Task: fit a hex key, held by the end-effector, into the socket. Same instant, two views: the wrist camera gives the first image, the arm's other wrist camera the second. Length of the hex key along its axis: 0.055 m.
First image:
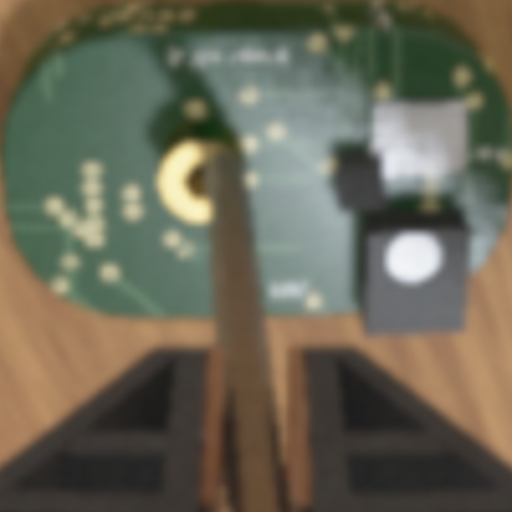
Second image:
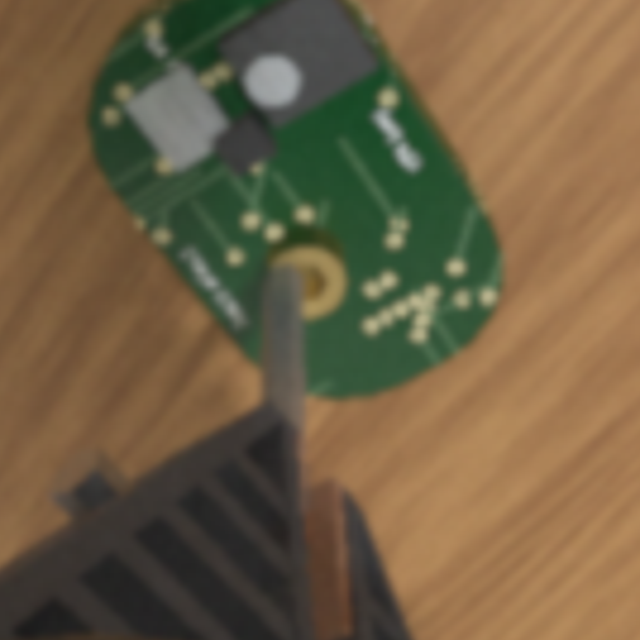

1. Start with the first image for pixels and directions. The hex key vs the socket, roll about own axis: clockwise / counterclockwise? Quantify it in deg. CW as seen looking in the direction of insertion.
Can't tell exactly from this view: probably between 7 degrees clockwise and 24 degrees counterclockwise. A closer look or another angle would help.

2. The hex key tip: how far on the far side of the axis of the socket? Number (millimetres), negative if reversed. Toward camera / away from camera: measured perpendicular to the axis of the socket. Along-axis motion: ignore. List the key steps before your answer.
The first image: leading end at (225, 167), socket at (205, 182)
The second image: leading end at (283, 278), socket at (305, 283)
Let g be the gap along the axis, d the offset away from the first image's camera, and s the offset to the right in the first image
s ≈ 1.7 mm
In the first image it looks -1.2 mm out along the axis: 0.44 g + 0.9 d - 0.02 s = -1.2
In the second image it looks -0.5 mm out along the axis: 0.46 g - 0.51 d - 0.73 s = -0.5
Solving: g = 0.1 mm, d = -1.4 mm
Final answer: -1.4

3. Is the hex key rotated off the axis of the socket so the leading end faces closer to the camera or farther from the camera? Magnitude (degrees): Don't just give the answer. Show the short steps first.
Leading end at (225, 167)
30 mm back along its center line: (245, 377)
If it were straight, that would be at (241, 370)
The difference has a component of 7.5 px farther from the camera
At about 13.01 px/mm, that's 7.5 / 13.01 = 0.6 mm
Its back end leans asin(0.6 / 30) = 1° that way, so its leading end points closer to the camera
Final answer: closer, 1 degree

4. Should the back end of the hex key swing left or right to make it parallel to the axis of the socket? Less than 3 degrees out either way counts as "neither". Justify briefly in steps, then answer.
Leading end at (225, 167)
30 mm back along its center line: (245, 377)
If it were straight, that would be at (241, 370)
The difference has a component of 4.2 px right
At about 16.04 px/mm, that's 4.2 / 16.04 = 0.3 mm
Its back end leans asin(0.3 / 30) = 1° that way, so its leading end points left
Final answer: neither
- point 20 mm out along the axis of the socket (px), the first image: (210, 306)
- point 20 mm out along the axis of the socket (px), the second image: (306, 399)
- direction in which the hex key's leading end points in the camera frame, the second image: [-0.06, -0.63, 0.77]
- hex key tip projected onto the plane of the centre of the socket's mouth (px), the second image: (283, 277)
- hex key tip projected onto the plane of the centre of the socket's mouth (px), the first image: (225, 166)

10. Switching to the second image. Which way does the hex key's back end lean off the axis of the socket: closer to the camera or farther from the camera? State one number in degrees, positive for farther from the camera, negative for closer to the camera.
-1
